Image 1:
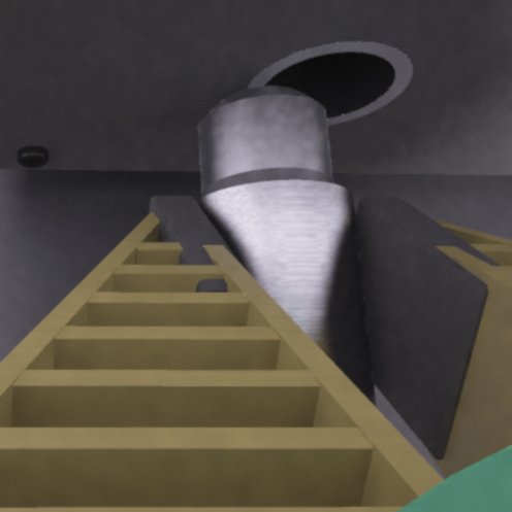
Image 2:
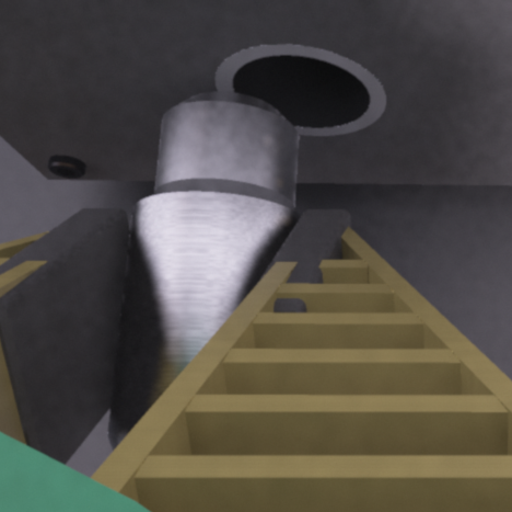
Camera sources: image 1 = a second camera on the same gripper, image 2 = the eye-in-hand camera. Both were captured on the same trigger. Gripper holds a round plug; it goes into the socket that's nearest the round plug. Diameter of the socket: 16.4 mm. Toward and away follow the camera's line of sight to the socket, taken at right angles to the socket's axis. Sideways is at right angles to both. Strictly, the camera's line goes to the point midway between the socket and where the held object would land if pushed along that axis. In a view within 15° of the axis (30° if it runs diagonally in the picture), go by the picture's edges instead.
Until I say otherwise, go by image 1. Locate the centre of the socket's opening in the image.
(326, 88)

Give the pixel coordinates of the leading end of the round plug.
(259, 106)

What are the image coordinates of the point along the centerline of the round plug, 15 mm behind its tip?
(268, 216)

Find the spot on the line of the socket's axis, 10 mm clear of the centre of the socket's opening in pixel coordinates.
(335, 157)

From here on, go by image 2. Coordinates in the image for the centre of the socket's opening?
(302, 94)

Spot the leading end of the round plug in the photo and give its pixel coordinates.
(233, 113)

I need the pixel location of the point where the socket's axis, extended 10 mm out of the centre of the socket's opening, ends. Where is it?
(295, 168)

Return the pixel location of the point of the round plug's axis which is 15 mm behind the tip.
(223, 230)

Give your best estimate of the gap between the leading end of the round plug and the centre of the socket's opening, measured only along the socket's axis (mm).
2.0

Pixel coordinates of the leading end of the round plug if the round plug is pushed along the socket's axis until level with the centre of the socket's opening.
(235, 98)

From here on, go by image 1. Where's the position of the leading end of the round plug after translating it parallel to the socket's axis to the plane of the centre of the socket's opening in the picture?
(257, 92)

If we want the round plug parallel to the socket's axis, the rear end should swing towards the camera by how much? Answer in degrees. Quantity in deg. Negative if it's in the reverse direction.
5

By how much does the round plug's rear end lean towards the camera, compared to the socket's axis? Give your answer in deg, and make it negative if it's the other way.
-5

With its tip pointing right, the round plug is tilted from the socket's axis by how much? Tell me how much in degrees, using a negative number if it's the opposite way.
1

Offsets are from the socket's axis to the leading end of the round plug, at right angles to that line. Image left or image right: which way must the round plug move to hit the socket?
Image right

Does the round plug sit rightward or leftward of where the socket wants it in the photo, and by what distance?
Leftward, 8.3 mm
